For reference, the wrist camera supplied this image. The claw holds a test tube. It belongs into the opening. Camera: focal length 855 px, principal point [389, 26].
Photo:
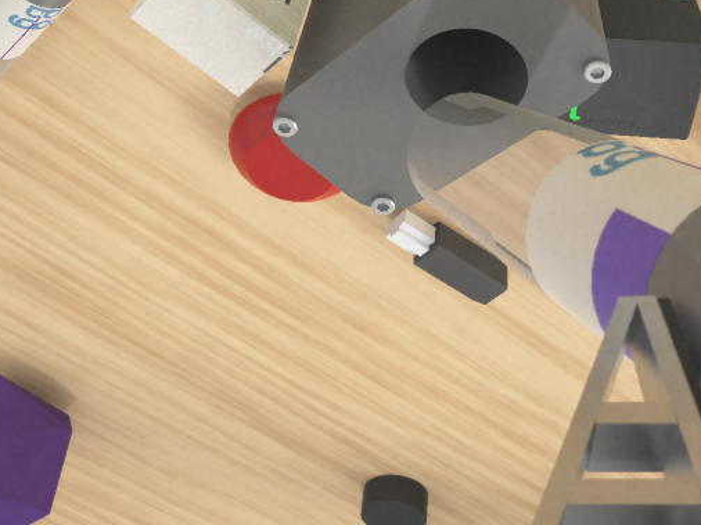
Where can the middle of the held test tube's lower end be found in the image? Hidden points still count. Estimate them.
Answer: [464, 152]
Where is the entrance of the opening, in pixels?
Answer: [466, 79]
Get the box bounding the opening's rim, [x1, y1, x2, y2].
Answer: [405, 28, 528, 125]
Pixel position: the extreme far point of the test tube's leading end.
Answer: [473, 204]
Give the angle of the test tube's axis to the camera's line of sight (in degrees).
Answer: 23
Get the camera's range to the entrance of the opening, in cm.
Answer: 18.8 cm
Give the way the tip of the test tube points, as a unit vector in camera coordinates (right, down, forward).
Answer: [-0.26, -0.04, 0.96]
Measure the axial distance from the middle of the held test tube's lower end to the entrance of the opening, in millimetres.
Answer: 15.0
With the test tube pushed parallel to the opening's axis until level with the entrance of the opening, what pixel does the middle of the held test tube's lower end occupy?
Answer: [465, 106]
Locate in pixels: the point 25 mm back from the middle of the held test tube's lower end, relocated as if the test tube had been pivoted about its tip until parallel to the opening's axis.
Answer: [461, 244]
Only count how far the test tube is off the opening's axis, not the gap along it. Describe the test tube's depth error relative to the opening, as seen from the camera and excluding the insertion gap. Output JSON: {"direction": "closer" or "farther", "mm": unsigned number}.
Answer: {"direction": "farther", "mm": 7.8}
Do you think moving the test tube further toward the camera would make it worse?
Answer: No
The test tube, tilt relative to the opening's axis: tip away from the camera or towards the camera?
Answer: away
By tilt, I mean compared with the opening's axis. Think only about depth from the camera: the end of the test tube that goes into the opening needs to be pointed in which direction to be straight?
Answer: Toward the camera
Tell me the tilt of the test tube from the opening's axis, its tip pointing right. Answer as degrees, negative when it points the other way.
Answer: -21
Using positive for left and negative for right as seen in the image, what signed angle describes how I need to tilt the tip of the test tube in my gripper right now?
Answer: -21°
